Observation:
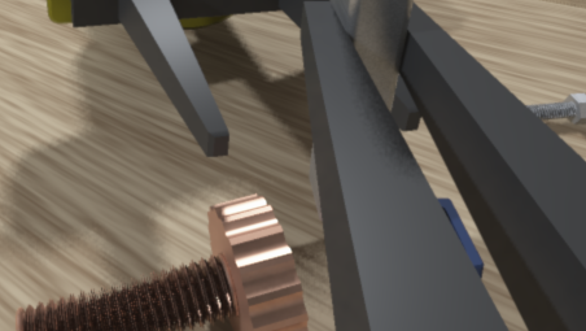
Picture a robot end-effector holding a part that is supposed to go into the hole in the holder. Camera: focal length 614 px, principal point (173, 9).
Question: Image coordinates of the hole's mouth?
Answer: (430, 230)

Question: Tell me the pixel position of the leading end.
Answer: (337, 196)

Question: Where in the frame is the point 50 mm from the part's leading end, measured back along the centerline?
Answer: (367, 11)

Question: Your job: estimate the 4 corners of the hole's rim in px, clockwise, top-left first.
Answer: (394, 206), (443, 204), (469, 257), (415, 259)

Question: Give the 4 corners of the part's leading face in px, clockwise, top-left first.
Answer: (307, 171), (353, 170), (371, 223), (320, 224)

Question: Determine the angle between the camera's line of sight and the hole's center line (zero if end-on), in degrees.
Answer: 45 degrees

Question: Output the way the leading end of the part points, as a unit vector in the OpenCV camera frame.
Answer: [0.03, 0.86, 0.52]

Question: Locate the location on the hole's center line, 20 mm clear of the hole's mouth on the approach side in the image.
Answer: (437, 162)

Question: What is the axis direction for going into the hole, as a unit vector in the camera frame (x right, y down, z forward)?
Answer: [0.10, 0.89, 0.44]

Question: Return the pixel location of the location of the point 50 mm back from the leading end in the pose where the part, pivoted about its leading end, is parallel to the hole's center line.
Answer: (341, 1)

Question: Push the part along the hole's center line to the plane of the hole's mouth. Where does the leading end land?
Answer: (337, 223)

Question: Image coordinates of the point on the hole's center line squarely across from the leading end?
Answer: (433, 202)

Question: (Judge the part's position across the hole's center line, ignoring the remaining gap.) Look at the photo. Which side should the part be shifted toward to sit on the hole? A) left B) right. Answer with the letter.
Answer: B

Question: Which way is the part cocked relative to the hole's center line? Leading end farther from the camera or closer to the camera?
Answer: farther

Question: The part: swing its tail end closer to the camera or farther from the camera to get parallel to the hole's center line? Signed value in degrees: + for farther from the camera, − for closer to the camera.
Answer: 3

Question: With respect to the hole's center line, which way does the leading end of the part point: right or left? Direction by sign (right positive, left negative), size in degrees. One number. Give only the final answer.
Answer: -6

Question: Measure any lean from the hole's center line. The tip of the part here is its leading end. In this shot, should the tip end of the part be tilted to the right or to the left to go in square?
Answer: It should be tilted to the right.

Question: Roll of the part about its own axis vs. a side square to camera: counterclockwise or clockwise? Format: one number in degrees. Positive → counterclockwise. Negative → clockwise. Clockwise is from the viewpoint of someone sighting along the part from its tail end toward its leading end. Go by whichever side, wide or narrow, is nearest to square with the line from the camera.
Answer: 19

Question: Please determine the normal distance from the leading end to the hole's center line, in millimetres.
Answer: 20.5 mm
